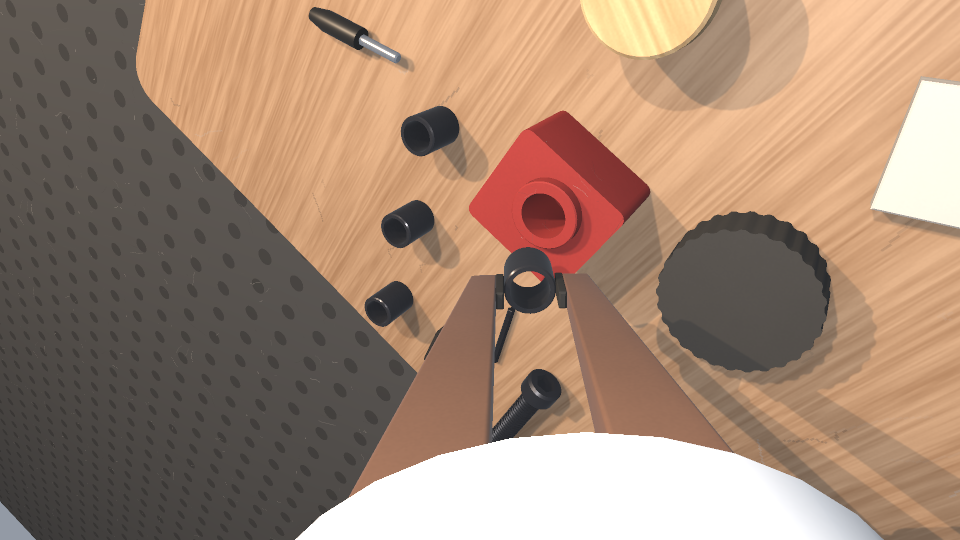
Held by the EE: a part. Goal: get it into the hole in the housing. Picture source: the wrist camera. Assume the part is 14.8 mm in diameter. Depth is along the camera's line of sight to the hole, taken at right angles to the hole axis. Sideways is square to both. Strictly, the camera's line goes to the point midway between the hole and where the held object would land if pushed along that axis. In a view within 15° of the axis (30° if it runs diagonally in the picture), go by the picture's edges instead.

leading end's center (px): (527, 269)
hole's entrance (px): (543, 216)
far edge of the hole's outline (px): (528, 229)
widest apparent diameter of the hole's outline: 48 px
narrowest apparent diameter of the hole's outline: 41 px
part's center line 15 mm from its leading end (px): (529, 287)
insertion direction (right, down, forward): [0.50, -0.41, 0.76]
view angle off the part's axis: 20°
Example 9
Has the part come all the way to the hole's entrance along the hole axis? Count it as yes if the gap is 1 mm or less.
no
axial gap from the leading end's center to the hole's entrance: 10.6 mm
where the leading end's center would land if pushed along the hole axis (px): (542, 256)
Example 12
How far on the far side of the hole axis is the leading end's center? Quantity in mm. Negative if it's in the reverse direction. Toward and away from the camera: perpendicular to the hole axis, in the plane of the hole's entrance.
+10.2
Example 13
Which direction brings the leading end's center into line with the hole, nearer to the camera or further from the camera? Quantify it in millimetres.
nearer, 10.2 mm
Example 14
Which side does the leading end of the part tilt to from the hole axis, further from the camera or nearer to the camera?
further
